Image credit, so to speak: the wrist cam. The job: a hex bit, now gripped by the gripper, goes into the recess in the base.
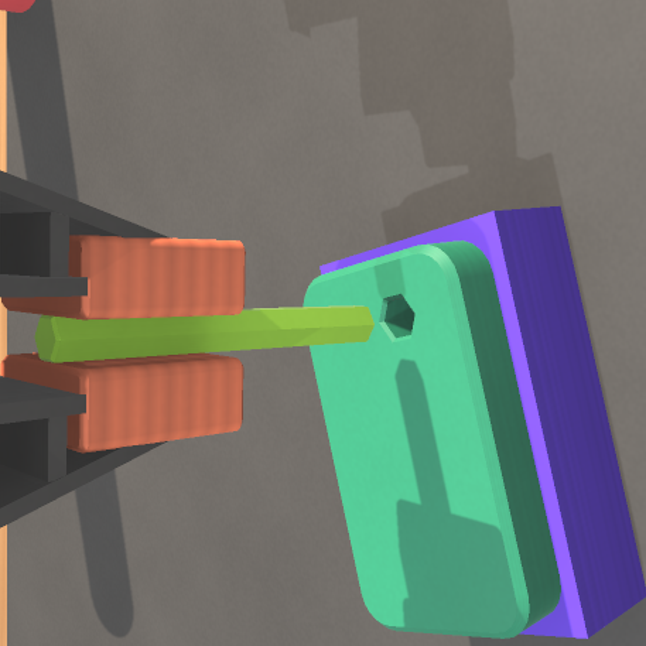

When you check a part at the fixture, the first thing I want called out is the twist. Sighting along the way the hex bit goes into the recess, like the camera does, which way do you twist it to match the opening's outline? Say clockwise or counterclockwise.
counterclockwise

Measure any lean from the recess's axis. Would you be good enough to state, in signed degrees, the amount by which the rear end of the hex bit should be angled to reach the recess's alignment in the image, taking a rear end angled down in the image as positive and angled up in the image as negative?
+6°
